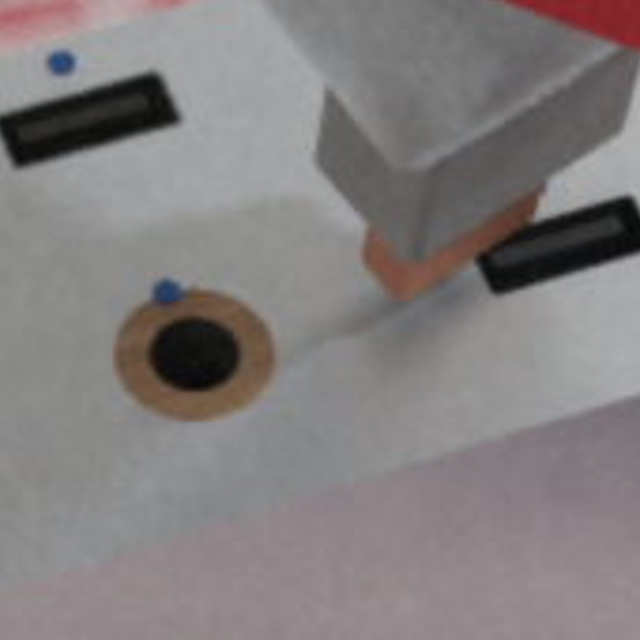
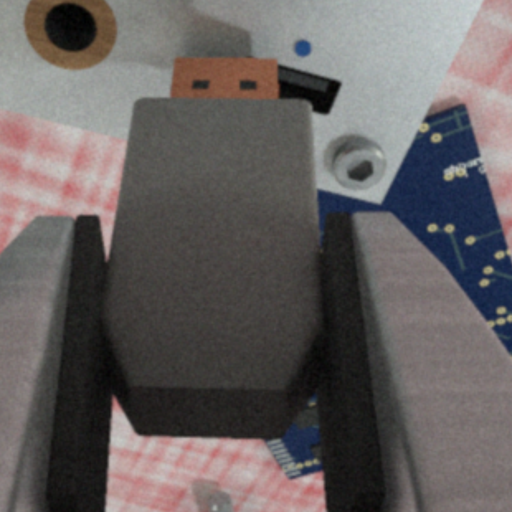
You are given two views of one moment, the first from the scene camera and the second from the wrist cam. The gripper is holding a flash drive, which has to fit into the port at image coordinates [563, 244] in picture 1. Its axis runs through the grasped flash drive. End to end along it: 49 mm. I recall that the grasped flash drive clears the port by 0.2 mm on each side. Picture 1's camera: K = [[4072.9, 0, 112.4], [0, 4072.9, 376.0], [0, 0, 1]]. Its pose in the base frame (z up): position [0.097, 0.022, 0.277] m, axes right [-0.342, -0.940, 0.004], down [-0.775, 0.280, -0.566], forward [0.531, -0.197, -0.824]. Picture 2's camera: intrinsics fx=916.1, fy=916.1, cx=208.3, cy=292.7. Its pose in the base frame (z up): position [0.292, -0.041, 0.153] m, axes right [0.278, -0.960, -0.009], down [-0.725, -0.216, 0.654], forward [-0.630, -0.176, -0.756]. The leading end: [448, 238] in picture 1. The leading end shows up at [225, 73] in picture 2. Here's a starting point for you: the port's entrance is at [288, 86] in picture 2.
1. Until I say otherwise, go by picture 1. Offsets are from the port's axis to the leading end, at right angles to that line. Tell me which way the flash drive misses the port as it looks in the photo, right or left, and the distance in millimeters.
Left, 7.8 millimeters
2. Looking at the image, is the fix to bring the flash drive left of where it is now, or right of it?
The fix is to bring it right.
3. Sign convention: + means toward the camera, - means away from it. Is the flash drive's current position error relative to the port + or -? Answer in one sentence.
The error is +.
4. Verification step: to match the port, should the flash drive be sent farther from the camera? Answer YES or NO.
YES
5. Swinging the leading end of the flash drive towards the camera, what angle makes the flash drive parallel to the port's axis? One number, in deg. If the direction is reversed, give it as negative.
6
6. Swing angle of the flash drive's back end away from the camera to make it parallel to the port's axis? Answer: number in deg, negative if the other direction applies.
6
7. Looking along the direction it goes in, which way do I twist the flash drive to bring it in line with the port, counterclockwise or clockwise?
Twist it 17° clockwise.
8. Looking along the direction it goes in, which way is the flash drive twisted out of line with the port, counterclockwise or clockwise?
It's twisted 17° counterclockwise out of line.
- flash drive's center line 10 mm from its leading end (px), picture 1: [465, 161]
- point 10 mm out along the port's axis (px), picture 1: [577, 155]
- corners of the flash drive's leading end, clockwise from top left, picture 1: [358, 259], [495, 172], [537, 218], [399, 307]
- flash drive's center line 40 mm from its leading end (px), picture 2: [212, 330]
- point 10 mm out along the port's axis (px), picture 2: [293, 128]
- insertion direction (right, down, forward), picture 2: [0.01, -0.65, 0.76]
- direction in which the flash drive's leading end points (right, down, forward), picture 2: [0.04, -0.73, 0.68]
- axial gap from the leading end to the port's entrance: 3.1 mm
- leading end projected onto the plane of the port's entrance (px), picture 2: [225, 60]
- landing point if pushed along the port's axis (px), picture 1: [444, 266]
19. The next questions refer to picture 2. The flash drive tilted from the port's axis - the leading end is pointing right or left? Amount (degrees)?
right, 2°
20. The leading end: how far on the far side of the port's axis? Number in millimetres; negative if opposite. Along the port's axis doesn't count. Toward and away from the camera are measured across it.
-4.1
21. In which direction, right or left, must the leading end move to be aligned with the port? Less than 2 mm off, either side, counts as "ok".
right
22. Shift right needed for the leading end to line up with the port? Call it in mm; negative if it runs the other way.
7.4
